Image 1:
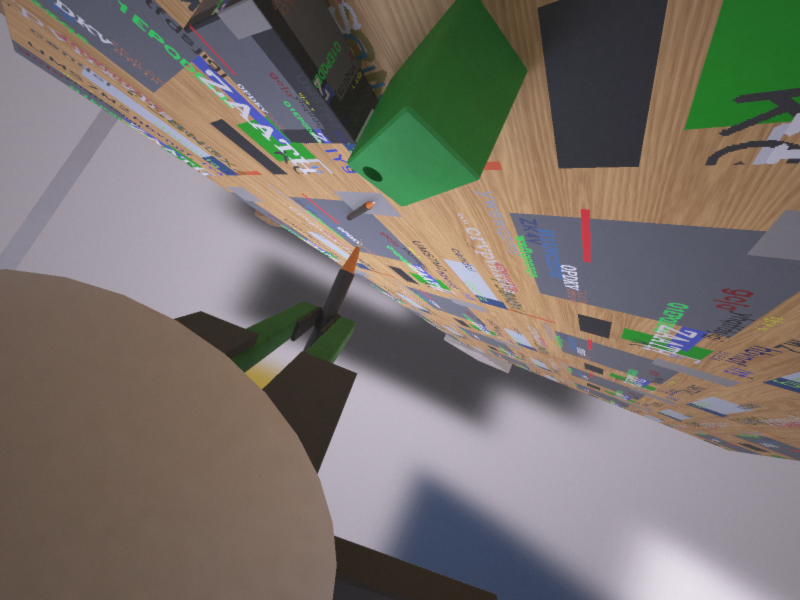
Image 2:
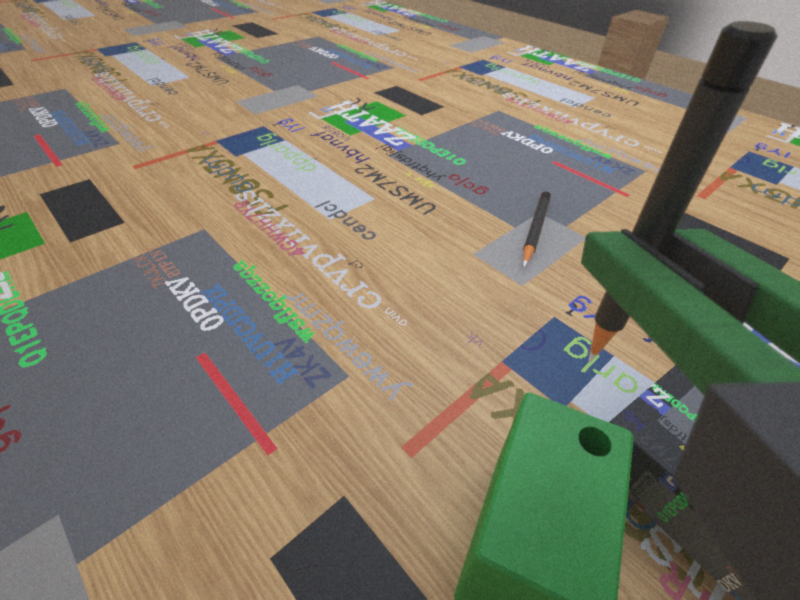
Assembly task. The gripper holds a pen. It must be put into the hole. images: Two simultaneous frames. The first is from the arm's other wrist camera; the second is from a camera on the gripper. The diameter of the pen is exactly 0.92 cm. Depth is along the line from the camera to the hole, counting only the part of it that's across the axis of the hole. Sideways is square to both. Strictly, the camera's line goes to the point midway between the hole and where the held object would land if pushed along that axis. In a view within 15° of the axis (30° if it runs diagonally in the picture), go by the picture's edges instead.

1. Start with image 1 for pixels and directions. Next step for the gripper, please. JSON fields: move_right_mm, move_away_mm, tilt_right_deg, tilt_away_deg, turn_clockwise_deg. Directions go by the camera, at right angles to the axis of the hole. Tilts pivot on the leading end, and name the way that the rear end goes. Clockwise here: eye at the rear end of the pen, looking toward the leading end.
{"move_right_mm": -11.0, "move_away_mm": -11.0, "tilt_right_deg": -2, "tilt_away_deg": 1, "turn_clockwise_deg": 0}
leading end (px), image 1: (361, 239)
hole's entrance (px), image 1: (372, 174)
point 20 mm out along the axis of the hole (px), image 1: (356, 204)
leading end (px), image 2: (590, 361)
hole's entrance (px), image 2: (594, 441)
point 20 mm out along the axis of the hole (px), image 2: (614, 413)
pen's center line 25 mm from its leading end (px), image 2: (613, 313)
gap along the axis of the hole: 33.0 mm
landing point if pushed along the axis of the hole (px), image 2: (563, 411)
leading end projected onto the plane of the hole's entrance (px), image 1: (385, 192)
